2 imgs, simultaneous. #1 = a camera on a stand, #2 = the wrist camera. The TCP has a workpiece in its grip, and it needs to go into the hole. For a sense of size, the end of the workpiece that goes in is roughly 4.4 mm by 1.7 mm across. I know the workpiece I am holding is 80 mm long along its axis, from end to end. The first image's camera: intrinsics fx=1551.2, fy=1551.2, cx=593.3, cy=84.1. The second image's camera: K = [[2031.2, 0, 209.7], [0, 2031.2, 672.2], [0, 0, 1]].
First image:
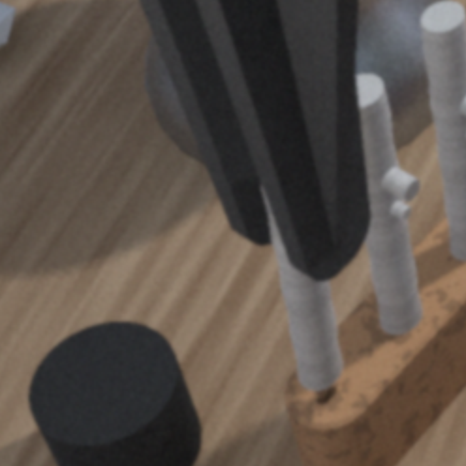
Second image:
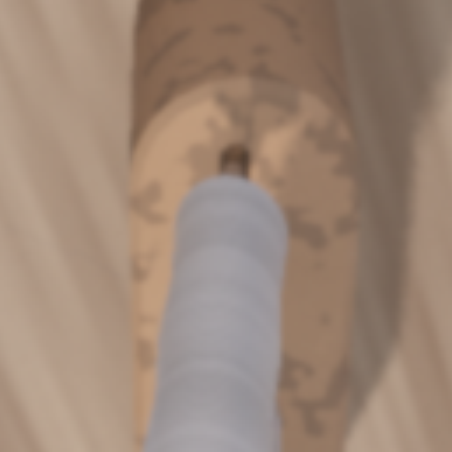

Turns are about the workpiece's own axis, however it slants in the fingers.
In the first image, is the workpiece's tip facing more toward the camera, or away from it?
Away

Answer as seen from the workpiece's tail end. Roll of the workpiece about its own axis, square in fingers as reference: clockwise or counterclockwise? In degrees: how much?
Counterclockwise, 13 degrees

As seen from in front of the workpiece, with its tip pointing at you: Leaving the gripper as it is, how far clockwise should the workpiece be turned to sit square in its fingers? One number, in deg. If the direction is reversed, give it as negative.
-13

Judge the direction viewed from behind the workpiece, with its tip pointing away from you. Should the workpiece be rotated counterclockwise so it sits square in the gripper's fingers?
No
